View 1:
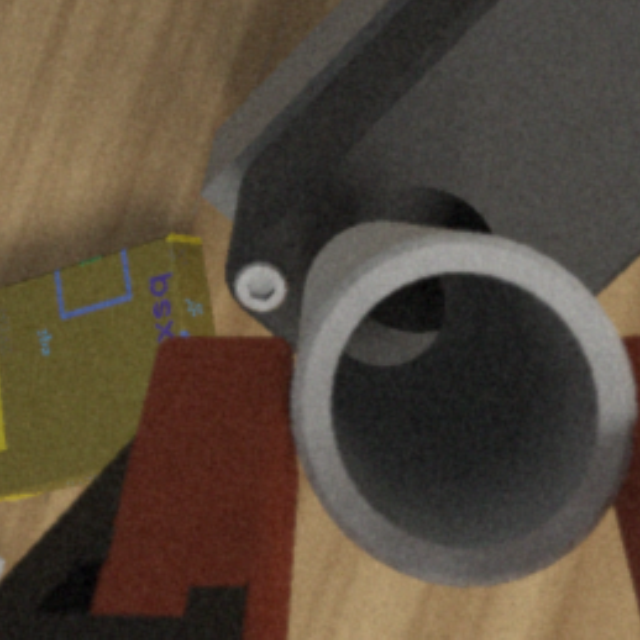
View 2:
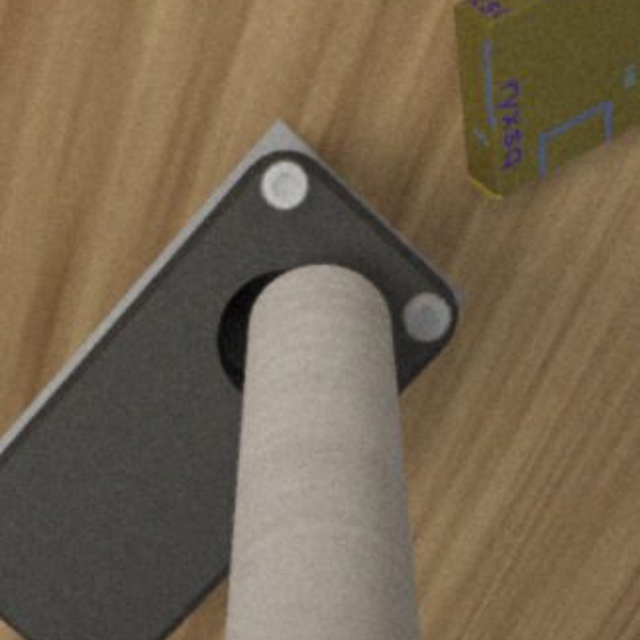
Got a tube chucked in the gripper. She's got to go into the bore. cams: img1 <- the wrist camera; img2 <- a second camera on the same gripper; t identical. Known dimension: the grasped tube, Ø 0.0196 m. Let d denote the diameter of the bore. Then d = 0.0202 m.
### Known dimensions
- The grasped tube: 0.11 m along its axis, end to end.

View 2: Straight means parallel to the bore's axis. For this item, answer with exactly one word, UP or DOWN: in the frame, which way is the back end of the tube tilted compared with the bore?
DOWN
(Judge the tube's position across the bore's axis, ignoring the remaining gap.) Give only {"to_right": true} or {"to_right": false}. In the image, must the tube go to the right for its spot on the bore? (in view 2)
{"to_right": false}
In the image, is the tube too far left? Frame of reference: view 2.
No
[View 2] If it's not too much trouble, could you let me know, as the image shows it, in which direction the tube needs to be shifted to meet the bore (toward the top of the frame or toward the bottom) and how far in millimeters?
Toward the bottom of the frame, 2 mm
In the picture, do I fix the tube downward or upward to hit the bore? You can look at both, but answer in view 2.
Fix it downward in the picture.
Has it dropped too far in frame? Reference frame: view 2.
No
